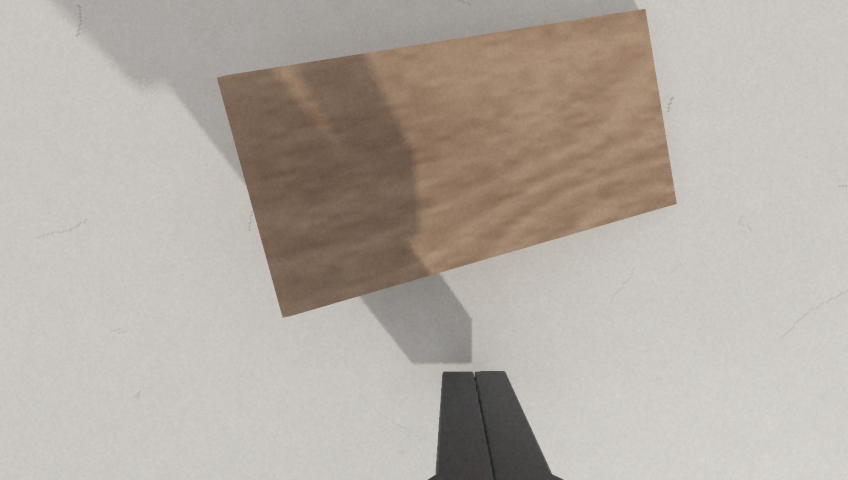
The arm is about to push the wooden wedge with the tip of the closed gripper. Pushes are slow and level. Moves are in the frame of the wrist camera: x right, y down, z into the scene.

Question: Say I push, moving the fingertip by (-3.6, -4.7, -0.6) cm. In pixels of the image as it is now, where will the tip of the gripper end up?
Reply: (334, 219)

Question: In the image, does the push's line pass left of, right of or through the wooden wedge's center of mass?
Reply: Left of it

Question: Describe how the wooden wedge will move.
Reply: It slides, and turns clockwise by about 25° (seen from above).
